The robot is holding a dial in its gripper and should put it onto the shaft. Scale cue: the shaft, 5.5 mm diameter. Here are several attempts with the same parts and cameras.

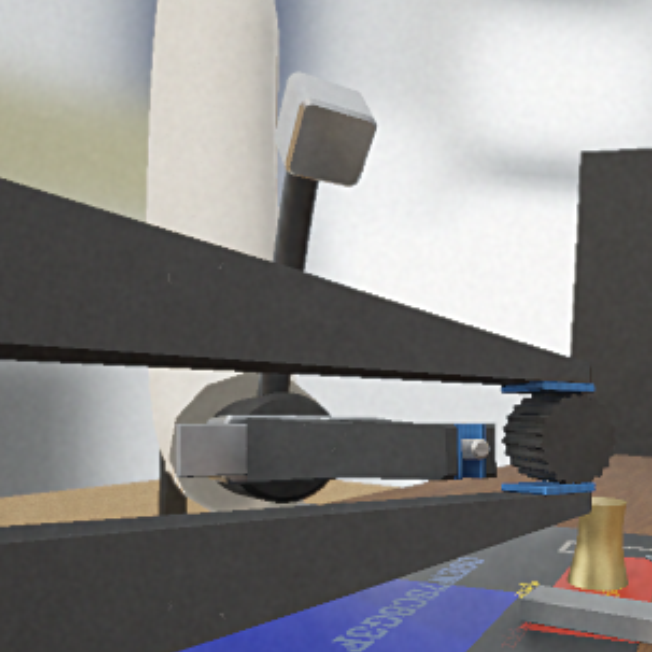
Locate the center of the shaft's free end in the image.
(481, 449)
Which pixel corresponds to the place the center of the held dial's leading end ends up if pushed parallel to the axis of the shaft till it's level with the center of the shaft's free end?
(481, 436)

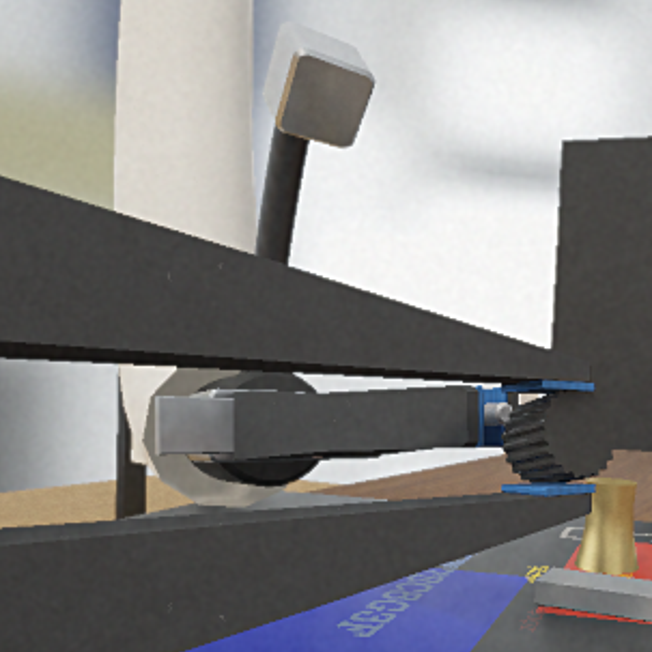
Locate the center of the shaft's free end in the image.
(506, 413)
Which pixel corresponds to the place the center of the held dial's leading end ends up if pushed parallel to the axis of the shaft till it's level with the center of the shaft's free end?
(510, 443)

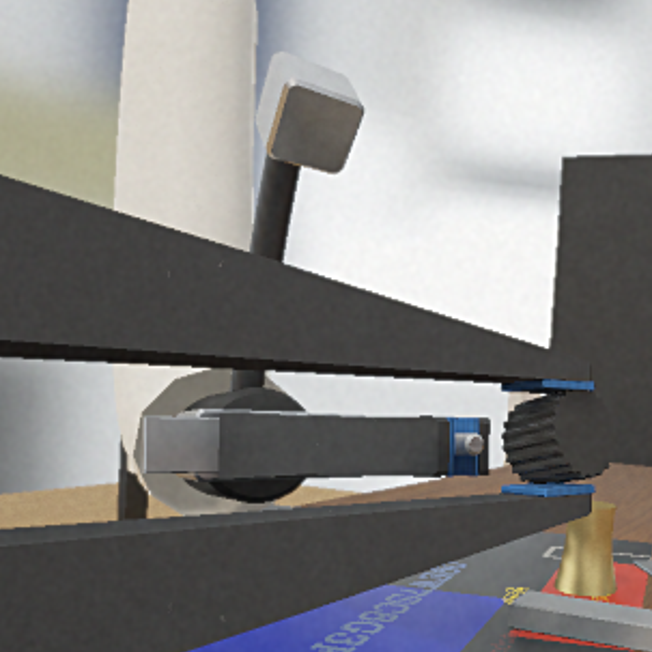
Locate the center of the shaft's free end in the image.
(476, 444)
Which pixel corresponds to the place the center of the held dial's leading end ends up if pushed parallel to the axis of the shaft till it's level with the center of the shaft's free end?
(486, 443)

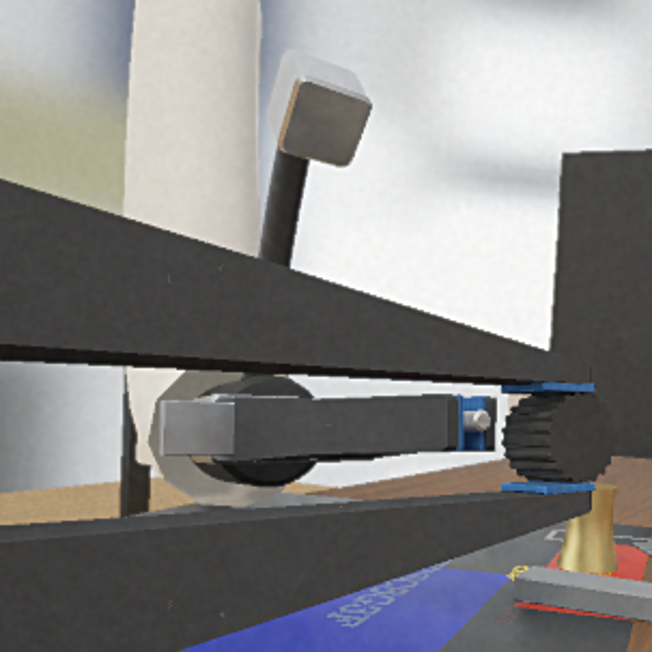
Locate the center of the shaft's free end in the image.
(483, 420)
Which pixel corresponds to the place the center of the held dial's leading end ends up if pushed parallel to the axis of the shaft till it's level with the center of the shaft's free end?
(474, 438)

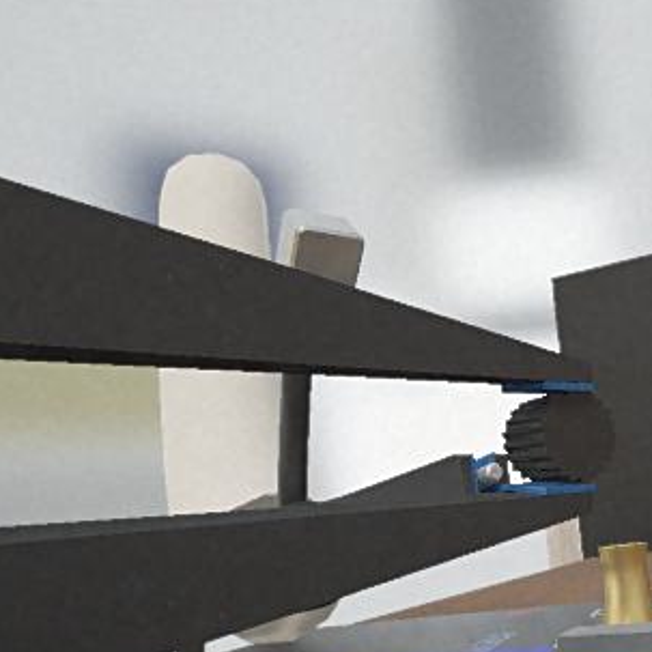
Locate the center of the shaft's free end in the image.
(496, 471)
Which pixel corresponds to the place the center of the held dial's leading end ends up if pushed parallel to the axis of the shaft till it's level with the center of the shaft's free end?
(469, 472)

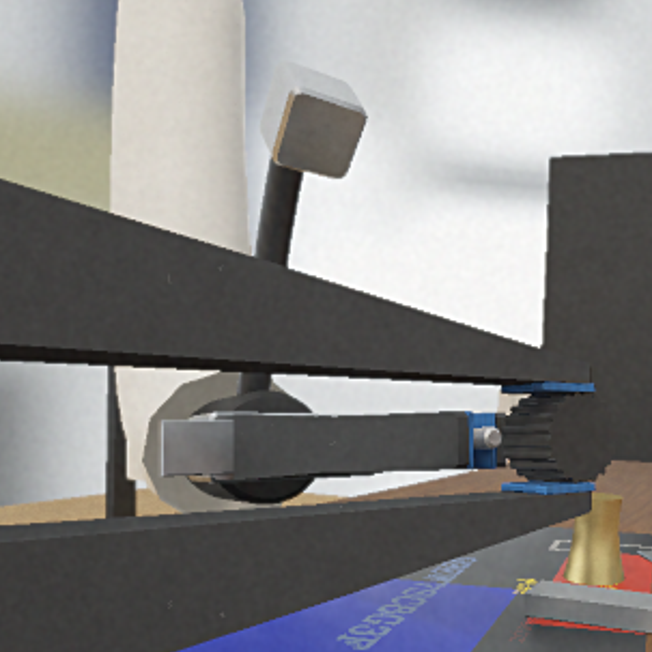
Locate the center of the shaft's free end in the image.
(494, 437)
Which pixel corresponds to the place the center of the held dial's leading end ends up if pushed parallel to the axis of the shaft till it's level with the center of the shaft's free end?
(482, 439)
